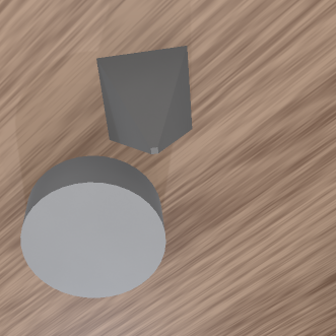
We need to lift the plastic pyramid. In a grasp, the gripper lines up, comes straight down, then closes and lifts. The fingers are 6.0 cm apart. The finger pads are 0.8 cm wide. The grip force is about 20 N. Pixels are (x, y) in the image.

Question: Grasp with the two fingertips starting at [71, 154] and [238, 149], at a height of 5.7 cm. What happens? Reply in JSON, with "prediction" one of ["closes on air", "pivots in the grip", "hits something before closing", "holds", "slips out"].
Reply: {"prediction": "closes on air"}
